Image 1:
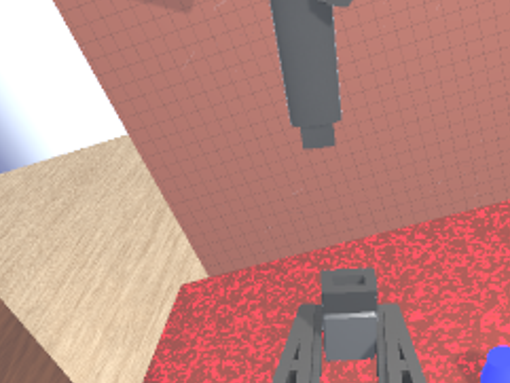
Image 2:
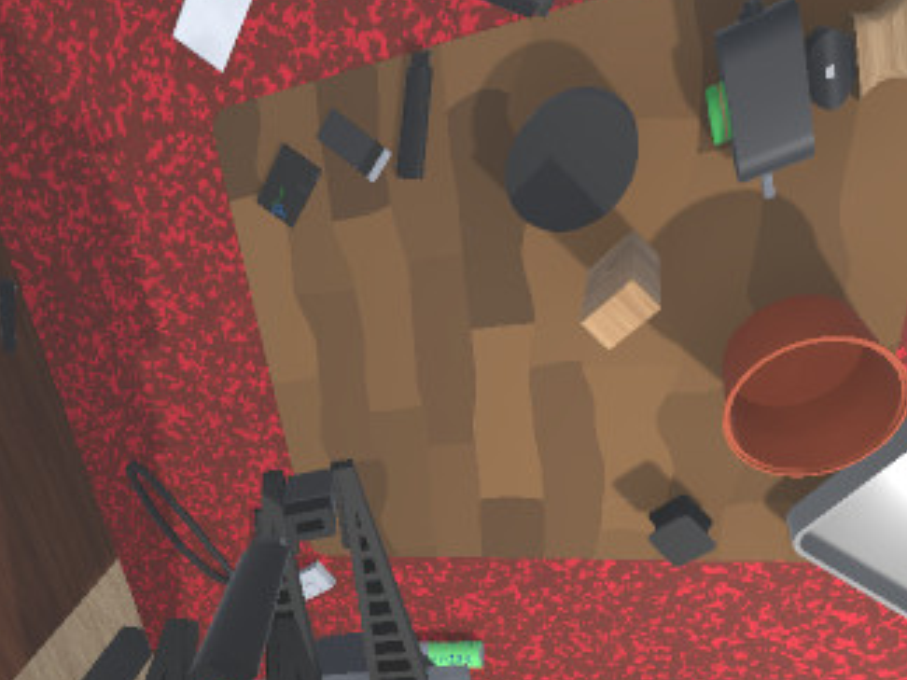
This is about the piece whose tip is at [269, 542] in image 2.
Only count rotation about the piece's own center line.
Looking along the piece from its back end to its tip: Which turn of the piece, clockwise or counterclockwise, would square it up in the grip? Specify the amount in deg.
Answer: Clockwise, 17°
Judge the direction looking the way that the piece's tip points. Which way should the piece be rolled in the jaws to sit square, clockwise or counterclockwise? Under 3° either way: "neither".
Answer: Clockwise
